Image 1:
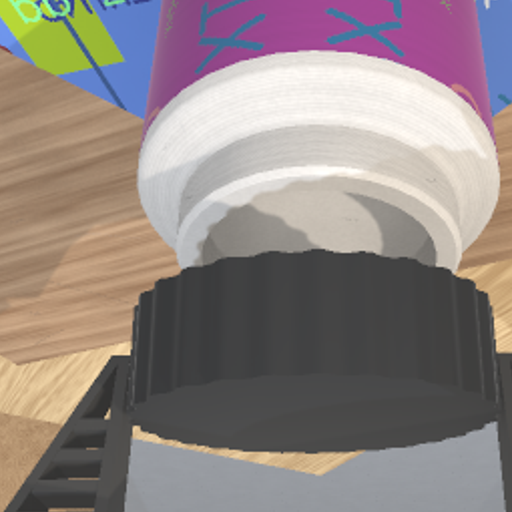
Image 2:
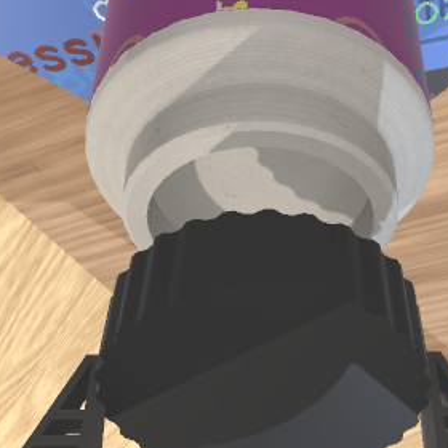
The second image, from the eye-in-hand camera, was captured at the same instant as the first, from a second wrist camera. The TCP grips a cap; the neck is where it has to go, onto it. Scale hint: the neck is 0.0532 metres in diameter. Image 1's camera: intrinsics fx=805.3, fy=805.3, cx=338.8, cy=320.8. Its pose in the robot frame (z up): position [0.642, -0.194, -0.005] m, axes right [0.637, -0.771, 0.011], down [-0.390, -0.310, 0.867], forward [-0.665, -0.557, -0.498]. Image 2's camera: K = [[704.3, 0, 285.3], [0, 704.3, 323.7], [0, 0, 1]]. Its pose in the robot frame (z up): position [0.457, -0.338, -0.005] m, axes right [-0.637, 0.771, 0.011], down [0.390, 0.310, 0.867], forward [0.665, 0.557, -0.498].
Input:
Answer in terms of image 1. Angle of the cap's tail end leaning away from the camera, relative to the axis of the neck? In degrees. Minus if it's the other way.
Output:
11
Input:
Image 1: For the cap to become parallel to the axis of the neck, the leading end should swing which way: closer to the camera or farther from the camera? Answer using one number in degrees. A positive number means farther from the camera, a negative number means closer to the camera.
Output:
11
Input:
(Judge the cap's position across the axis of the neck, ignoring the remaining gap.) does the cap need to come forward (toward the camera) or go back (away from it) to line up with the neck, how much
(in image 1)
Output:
back, 8.7 mm
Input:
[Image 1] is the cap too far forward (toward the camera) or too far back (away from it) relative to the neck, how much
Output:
too far forward, 8.7 mm
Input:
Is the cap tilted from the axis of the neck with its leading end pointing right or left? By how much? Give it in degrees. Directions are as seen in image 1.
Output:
1° left
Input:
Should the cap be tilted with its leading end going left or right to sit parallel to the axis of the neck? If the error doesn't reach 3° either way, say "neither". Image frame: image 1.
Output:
neither
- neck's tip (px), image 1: [319, 264]
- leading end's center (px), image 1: [314, 321]
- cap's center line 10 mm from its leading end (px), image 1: [315, 379]
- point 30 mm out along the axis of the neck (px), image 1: [319, 413]
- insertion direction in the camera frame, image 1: [-0.01, -0.87, 0.50]
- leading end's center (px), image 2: [265, 327]
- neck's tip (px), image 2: [261, 227]
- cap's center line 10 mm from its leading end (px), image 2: [264, 368]
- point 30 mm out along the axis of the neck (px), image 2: [259, 366]
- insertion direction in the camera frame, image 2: [-0.01, -0.87, 0.50]
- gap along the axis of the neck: 17.2 mm
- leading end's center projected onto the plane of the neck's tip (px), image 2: [265, 253]
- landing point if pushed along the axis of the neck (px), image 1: [314, 237]
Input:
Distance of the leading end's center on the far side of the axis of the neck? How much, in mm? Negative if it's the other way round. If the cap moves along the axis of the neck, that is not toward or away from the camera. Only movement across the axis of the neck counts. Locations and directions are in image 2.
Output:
8.7
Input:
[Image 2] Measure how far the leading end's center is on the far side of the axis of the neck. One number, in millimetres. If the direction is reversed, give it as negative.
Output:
8.7
